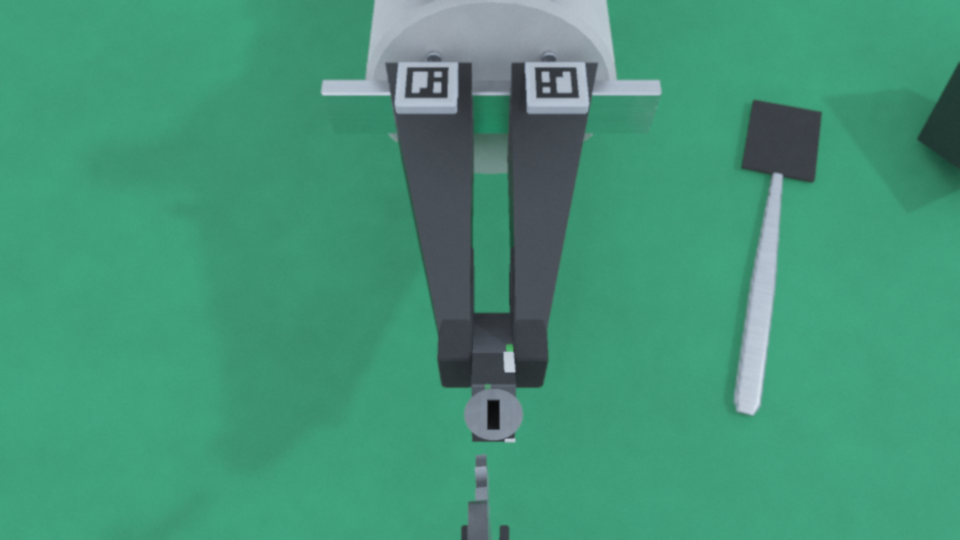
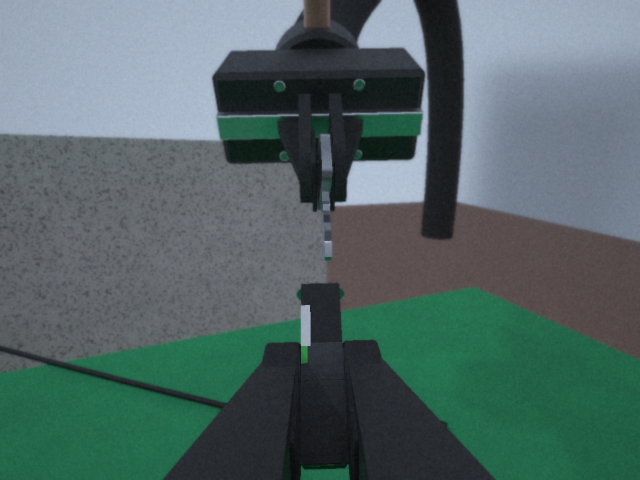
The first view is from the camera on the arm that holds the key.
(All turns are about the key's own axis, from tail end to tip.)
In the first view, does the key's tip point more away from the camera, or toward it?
Away
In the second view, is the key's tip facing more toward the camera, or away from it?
Toward
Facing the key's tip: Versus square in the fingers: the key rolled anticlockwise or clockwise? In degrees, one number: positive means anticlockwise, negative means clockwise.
-5.5
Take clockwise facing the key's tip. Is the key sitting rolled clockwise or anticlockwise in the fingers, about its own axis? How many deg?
5.5° clockwise
